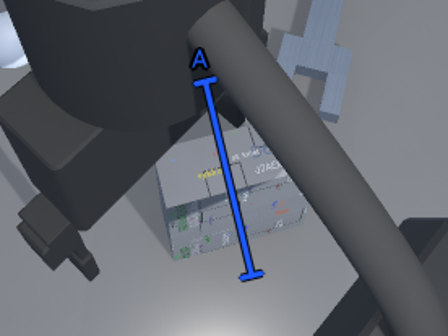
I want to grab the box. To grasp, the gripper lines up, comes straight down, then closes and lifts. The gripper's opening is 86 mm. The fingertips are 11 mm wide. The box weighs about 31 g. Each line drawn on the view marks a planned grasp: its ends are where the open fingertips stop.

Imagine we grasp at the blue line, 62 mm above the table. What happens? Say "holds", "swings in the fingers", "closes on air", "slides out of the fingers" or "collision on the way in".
holds
